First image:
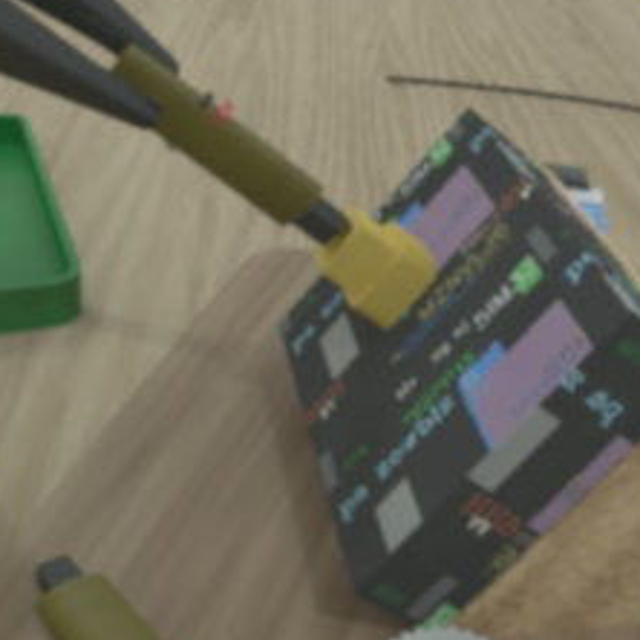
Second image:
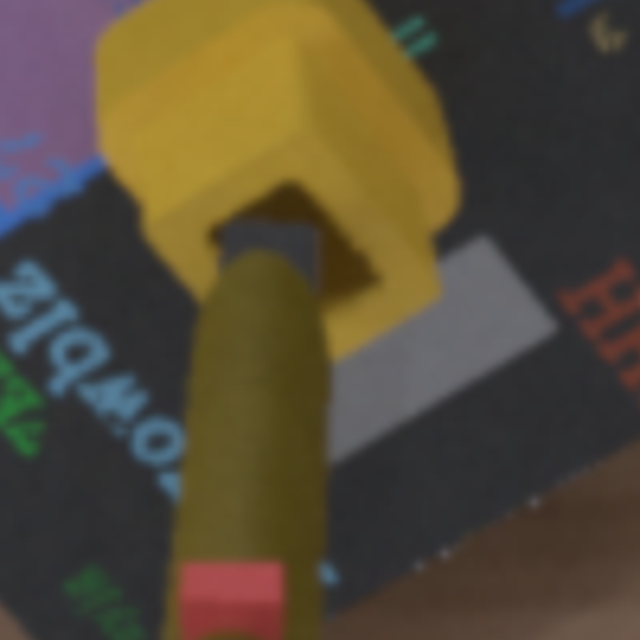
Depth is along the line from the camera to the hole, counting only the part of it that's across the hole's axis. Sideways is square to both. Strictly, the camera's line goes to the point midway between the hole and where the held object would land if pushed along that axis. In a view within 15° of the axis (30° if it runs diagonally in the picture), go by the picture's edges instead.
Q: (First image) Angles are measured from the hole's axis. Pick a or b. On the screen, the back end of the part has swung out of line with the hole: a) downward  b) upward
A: b

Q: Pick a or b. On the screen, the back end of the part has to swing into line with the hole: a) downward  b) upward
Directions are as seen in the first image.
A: a

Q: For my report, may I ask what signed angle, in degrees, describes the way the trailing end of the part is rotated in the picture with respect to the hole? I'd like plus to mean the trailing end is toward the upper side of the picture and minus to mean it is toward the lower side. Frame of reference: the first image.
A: +2°

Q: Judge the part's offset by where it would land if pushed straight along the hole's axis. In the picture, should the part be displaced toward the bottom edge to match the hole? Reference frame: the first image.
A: Yes

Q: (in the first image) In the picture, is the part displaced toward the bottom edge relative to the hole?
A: No

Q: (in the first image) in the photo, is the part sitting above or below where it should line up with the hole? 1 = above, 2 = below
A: 1

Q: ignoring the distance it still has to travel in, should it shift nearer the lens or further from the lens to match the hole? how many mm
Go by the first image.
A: nearer the lens, 0.9 mm

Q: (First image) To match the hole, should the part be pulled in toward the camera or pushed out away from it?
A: Pulled in

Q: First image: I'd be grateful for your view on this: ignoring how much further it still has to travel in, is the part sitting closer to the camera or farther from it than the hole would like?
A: farther

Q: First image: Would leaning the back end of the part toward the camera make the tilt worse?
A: No
